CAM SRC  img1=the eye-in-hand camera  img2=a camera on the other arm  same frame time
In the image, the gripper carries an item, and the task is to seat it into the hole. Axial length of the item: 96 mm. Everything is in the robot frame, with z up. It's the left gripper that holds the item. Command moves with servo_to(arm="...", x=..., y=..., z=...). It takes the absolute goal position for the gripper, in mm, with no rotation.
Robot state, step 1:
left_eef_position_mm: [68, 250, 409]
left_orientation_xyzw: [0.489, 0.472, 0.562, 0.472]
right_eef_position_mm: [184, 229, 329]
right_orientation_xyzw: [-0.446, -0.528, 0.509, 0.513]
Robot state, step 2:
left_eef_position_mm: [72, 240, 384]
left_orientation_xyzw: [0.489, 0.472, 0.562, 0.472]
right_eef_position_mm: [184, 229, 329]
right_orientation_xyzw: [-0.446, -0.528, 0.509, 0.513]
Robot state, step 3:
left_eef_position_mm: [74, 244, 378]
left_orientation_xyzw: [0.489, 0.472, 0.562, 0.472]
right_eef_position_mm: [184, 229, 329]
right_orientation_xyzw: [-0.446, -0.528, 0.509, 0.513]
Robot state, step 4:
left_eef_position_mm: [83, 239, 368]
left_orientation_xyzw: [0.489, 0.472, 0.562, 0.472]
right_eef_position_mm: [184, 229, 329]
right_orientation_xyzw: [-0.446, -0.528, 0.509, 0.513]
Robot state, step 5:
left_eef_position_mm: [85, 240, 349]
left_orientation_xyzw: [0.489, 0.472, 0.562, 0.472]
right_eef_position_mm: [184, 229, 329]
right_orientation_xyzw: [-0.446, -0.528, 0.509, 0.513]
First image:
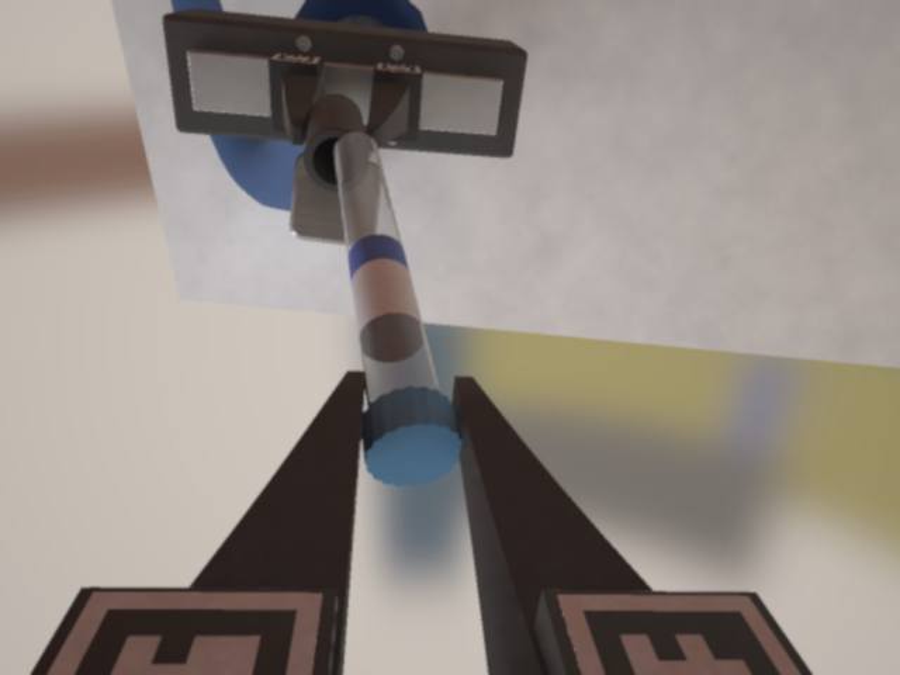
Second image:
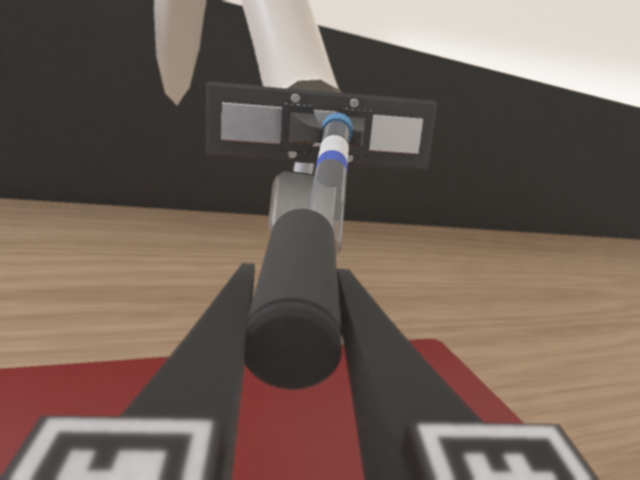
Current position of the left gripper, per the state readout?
[85, 240, 349]
